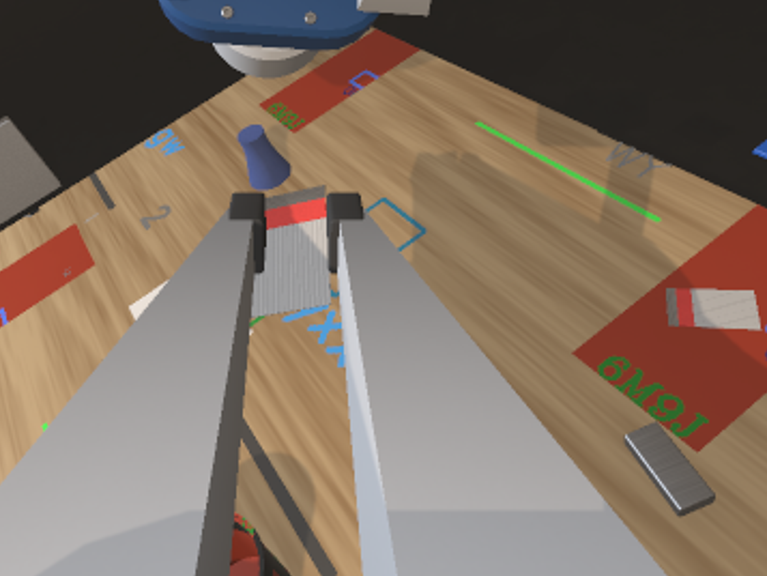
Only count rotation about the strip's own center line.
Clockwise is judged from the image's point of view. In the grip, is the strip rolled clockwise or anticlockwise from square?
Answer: Anticlockwise
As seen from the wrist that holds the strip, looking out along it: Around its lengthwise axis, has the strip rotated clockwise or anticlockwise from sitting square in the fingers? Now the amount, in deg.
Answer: 19 degrees anticlockwise
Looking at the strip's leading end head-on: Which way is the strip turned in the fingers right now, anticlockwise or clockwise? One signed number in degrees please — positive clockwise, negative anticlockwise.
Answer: +19
